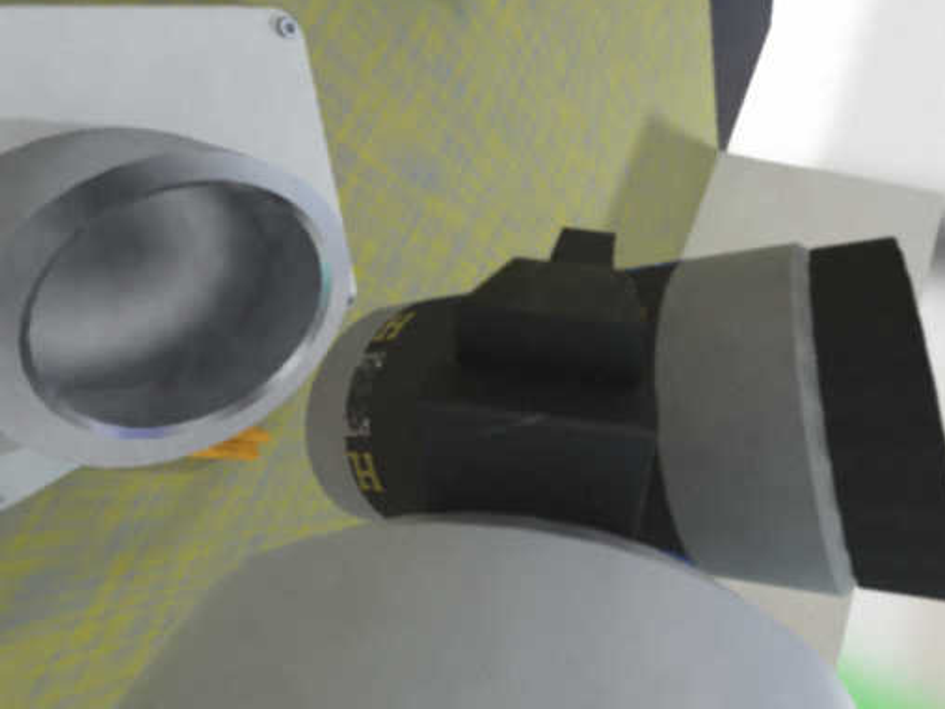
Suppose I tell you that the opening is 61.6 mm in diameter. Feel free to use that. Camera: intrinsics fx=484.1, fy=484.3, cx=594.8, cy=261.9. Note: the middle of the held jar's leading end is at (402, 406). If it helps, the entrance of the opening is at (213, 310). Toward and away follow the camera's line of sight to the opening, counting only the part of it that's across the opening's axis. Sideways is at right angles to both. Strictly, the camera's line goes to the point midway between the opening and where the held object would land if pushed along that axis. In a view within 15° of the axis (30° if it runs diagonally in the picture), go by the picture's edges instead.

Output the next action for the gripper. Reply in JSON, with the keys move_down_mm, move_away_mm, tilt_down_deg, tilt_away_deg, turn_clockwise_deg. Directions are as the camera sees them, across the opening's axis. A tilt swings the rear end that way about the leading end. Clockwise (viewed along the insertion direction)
{"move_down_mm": 0.0, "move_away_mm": -29.5, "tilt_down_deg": 17, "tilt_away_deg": 19, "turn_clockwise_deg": 0}

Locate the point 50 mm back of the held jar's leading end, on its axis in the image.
(558, 404)

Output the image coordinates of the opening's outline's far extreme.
(299, 353)

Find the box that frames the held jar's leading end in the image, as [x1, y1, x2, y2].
[309, 312, 469, 511]

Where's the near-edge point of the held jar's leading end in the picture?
(319, 376)

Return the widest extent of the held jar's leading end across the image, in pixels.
202 px

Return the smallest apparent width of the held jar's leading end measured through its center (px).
156 px

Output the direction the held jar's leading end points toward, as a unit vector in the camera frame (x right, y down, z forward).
[-0.87, 0.15, 0.47]

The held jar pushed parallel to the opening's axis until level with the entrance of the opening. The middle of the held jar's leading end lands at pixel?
(297, 352)

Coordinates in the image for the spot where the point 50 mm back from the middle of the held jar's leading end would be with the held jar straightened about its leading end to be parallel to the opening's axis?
(564, 488)
